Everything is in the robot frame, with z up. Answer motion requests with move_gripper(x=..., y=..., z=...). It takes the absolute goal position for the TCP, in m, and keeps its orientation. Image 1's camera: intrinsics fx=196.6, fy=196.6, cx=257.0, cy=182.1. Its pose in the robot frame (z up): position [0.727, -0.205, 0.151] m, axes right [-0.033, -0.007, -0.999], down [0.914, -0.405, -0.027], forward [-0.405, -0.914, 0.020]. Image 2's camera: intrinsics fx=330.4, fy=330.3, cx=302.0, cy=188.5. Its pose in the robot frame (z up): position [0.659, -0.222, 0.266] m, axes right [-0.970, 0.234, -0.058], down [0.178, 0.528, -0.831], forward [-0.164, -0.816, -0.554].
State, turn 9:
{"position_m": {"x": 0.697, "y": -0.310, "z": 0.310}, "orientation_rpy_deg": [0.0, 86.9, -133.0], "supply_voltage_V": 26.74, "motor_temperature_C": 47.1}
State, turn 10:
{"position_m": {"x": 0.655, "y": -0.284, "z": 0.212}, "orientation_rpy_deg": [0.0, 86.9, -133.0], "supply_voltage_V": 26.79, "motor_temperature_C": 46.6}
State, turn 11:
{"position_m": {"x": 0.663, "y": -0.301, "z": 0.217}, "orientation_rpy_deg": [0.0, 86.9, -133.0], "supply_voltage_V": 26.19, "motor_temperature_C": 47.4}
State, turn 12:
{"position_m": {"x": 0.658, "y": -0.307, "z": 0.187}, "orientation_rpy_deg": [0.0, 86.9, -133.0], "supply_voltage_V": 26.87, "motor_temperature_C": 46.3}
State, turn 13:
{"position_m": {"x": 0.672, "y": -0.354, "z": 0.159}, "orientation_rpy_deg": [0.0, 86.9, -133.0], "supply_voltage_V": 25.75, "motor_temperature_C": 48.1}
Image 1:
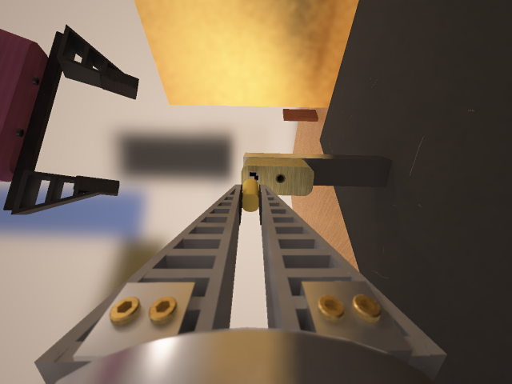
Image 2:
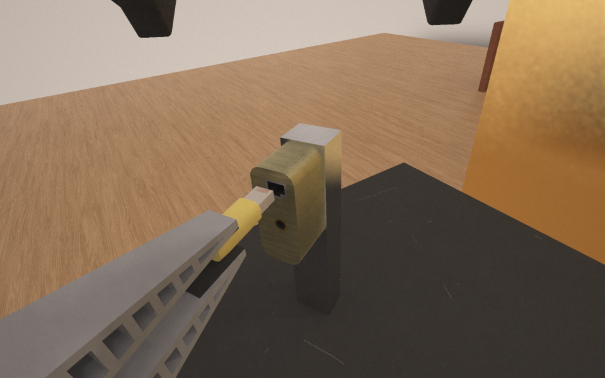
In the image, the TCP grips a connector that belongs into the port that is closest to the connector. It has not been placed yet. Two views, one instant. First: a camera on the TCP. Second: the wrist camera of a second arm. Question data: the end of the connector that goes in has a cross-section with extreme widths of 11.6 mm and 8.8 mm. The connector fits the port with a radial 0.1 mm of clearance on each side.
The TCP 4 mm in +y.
move_gripper(x=0.672, y=-0.350, z=0.159)
